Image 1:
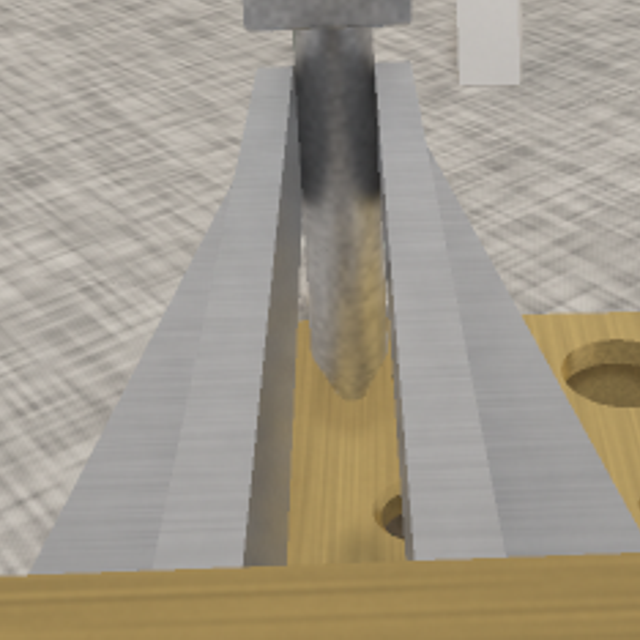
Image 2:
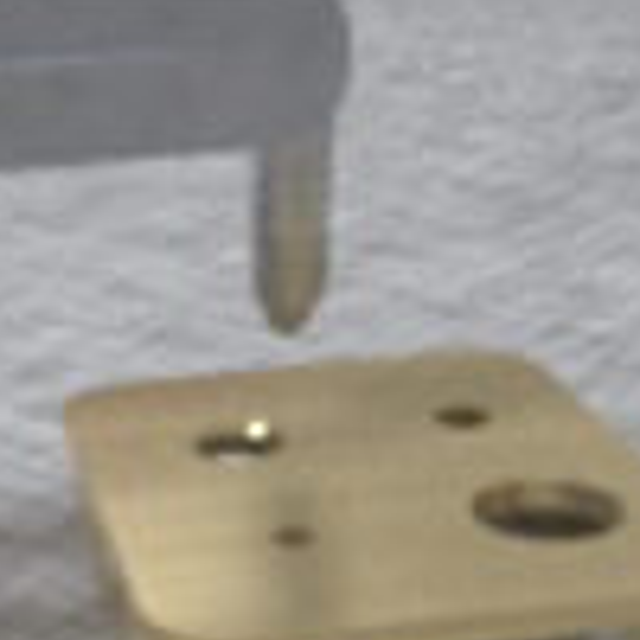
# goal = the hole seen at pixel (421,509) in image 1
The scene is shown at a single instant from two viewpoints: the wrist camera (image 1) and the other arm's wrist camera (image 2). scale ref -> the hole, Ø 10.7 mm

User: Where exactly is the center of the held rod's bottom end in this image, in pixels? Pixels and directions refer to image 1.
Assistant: [352, 392]
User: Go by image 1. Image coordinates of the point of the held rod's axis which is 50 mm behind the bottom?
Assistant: [332, 38]
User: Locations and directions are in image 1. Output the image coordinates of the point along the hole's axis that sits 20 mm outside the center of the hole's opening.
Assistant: [415, 372]
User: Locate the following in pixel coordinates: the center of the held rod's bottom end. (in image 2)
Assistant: [286, 331]
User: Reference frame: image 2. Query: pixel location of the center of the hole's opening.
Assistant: [236, 441]
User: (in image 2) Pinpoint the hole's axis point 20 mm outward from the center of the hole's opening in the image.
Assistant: [233, 295]
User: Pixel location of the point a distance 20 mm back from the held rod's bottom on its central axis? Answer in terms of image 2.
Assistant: [291, 182]
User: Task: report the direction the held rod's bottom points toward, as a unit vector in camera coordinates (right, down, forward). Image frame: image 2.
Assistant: [0.01, 0.90, 0.43]
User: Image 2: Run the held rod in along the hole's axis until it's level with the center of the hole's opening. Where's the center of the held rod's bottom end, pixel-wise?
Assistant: [286, 411]
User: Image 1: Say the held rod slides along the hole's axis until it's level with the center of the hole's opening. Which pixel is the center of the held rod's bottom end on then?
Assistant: [355, 467]
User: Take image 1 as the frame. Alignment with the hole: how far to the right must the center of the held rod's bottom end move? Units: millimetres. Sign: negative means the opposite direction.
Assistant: 8.5
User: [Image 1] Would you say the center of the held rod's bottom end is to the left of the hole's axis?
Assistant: yes
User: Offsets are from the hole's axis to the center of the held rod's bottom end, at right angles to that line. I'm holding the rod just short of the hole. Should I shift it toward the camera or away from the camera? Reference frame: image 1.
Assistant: I should shift it toward the camera.
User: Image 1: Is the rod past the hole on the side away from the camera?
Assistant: Yes
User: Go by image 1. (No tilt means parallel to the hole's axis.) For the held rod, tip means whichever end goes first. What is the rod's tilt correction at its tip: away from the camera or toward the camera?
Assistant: The tip needs 2° away from the camera.
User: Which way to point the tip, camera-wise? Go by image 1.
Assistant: Away from the camera.
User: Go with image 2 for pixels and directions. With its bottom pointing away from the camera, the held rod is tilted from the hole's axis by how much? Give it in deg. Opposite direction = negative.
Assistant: -1
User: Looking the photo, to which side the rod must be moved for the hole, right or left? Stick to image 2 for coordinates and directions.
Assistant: Left
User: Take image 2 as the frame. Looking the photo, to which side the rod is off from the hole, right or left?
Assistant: Right
